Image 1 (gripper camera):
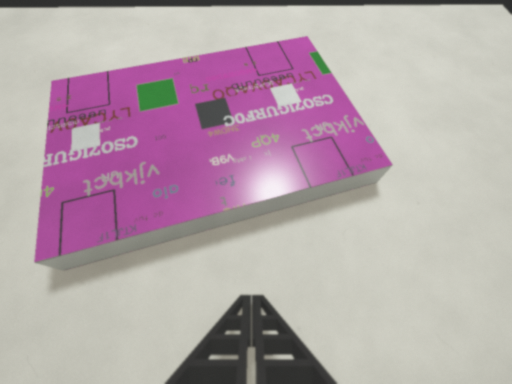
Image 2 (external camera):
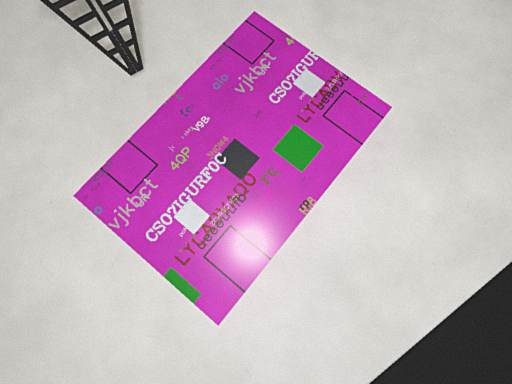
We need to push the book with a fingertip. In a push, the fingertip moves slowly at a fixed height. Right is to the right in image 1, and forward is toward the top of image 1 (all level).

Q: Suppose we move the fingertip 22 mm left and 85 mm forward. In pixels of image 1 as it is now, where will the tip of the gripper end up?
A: (219, 162)

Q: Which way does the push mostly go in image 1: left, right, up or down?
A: up

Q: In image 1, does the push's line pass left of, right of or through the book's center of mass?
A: Through it

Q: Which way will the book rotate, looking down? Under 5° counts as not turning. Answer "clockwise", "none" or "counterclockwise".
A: none

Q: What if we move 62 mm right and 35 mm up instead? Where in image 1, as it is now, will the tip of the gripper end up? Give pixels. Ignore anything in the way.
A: (404, 291)
